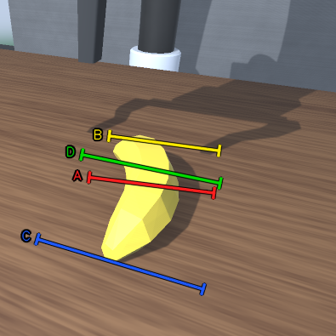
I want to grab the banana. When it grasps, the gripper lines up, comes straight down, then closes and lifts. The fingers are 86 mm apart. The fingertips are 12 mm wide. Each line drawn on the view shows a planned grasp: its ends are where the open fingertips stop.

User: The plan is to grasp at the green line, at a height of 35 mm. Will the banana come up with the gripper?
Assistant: No.
